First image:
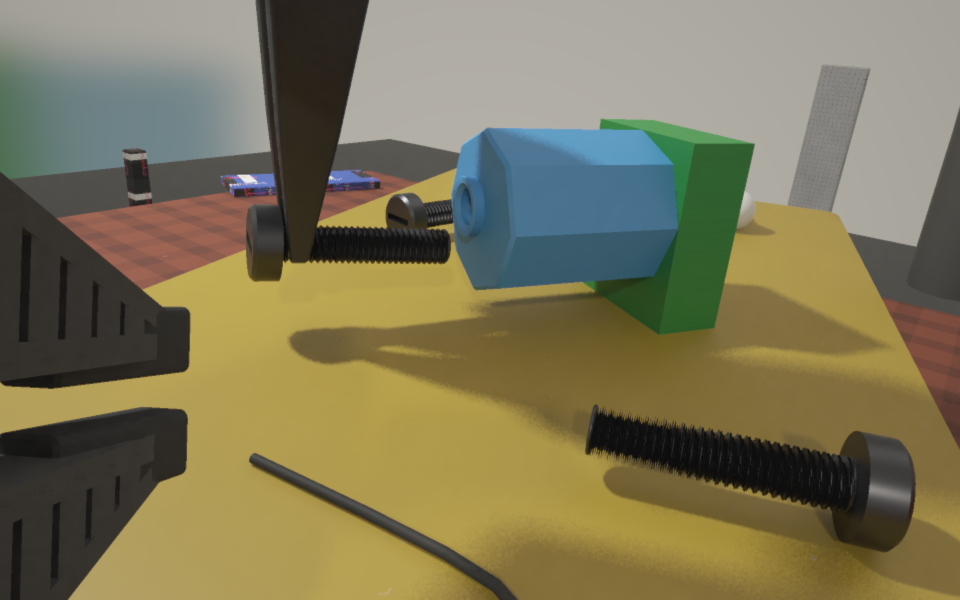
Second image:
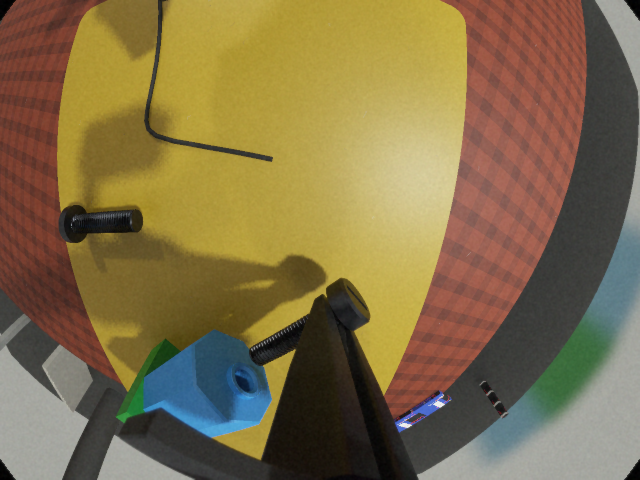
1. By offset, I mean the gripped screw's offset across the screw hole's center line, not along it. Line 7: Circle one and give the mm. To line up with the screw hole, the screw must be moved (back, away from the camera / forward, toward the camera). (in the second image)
Forward, toward the camera, 14.0 mm

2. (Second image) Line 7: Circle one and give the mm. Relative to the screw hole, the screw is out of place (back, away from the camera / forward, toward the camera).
Back, away from the camera, 14.0 mm

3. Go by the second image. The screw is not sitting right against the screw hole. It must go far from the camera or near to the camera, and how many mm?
Near to the camera, by 14.0 mm.

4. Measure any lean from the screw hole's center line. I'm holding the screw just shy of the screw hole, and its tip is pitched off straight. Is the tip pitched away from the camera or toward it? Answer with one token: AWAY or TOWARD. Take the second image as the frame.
AWAY

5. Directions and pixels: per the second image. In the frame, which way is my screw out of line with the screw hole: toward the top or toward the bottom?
top

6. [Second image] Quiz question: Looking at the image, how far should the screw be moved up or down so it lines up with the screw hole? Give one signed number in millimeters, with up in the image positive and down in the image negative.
-10.9 mm

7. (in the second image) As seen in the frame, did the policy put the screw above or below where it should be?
Above

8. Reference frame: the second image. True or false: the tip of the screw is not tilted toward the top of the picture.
False

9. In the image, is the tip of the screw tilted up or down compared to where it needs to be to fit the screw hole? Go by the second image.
up

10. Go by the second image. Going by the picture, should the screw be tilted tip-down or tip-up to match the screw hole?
tip-down
